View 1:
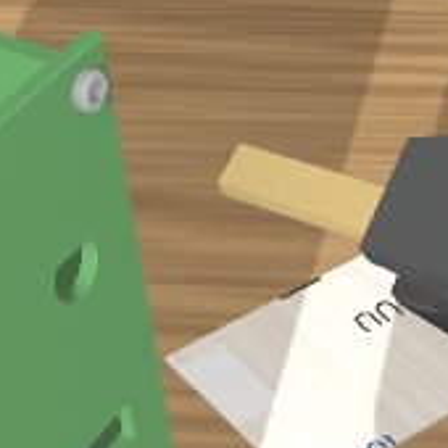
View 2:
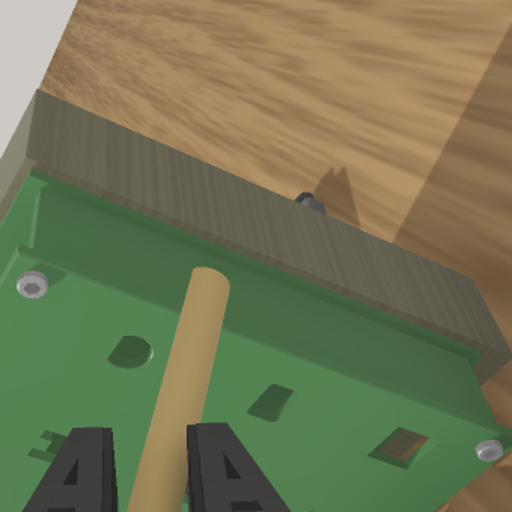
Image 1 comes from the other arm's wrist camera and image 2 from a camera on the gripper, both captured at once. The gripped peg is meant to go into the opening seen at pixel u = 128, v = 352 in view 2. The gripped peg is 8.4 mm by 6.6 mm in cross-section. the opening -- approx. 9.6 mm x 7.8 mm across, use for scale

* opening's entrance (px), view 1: (76, 271)
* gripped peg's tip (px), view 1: (237, 170)
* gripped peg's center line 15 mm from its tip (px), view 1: (308, 193)
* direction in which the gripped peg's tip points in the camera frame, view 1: [-0.74, -0.31, 0.59]
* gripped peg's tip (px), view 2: (206, 283)
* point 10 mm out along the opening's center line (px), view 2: (129, 391)
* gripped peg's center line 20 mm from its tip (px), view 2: (183, 376)
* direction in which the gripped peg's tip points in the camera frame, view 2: [0.26, -0.63, 0.74]
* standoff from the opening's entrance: 8.4 mm
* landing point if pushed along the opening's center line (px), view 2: (202, 252)
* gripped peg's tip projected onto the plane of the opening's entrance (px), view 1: (190, 155)
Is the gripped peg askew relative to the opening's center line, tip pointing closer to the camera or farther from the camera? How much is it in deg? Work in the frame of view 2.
4.5° closer
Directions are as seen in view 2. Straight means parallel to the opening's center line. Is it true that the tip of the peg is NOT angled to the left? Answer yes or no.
yes
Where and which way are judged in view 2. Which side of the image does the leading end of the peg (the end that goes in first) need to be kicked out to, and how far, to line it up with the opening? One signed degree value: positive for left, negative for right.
16.0°
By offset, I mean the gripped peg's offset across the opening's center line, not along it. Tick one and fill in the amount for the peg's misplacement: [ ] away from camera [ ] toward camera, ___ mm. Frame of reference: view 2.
Toward camera, 25.6 mm
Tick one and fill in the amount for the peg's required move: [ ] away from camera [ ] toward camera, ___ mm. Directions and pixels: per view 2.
Away from camera, 25.6 mm
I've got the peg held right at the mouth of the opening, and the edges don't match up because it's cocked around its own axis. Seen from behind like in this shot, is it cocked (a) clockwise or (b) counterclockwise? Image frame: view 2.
b
